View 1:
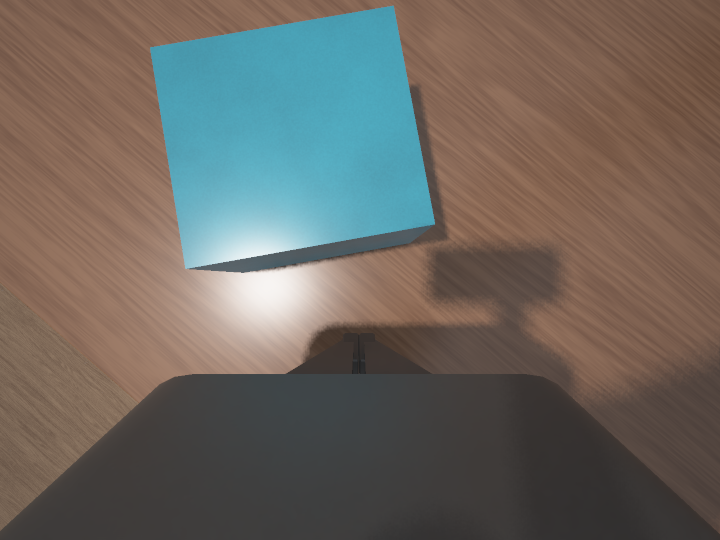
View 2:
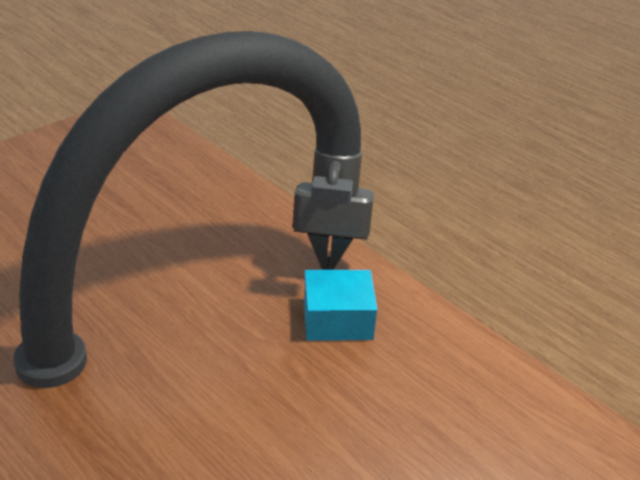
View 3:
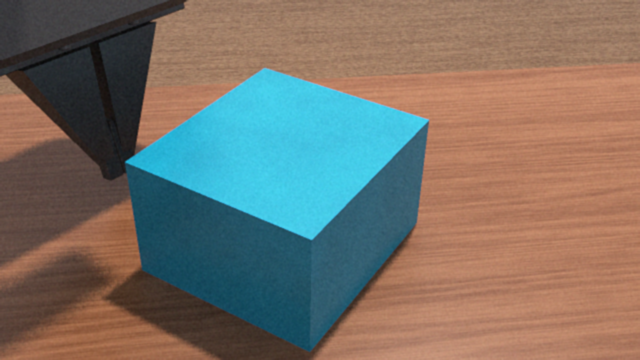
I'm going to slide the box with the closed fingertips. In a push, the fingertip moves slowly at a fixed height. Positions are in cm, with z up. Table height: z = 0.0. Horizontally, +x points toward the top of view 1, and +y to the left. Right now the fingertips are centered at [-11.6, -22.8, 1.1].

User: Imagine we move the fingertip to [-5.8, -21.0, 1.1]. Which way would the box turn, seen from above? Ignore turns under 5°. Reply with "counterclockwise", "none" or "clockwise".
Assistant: none
